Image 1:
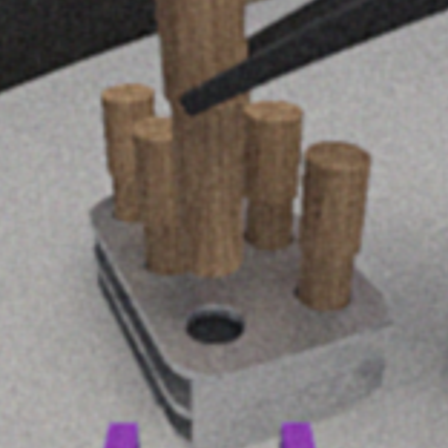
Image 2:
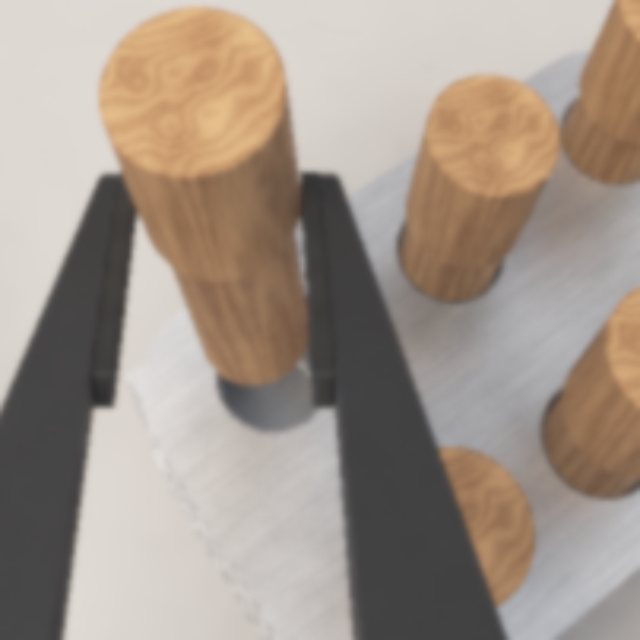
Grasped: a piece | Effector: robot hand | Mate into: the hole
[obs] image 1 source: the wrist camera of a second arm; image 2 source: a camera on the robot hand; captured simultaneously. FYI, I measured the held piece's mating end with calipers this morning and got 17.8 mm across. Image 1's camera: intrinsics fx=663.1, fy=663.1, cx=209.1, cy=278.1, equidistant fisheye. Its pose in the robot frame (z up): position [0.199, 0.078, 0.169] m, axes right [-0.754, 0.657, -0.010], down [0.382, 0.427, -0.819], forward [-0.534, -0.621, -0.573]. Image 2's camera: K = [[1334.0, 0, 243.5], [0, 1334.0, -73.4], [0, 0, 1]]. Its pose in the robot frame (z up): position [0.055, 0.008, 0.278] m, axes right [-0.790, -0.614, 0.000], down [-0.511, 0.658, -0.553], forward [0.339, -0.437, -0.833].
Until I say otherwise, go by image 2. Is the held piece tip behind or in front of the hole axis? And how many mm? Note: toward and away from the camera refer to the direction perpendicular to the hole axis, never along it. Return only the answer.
0 mm

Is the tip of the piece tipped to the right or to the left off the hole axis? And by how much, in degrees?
5 degrees right

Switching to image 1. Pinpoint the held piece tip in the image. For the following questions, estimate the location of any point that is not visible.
[212, 258]

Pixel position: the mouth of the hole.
[214, 324]

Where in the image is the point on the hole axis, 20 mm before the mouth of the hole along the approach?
[214, 272]

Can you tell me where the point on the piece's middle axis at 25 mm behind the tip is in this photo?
[209, 184]

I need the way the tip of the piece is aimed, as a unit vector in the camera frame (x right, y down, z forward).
[0.04, 0.77, 0.64]

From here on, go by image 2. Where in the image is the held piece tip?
[254, 329]

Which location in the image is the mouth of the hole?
[272, 375]

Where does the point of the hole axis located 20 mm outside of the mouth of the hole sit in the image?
[274, 342]

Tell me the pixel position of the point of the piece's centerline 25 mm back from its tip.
[240, 275]

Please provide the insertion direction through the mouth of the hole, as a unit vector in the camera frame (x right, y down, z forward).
[0.00, 0.55, 0.83]

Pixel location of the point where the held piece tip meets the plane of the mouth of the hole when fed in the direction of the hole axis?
[253, 375]

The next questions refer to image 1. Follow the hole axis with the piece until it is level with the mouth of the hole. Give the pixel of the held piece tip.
[212, 331]

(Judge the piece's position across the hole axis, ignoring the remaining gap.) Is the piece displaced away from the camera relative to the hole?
No
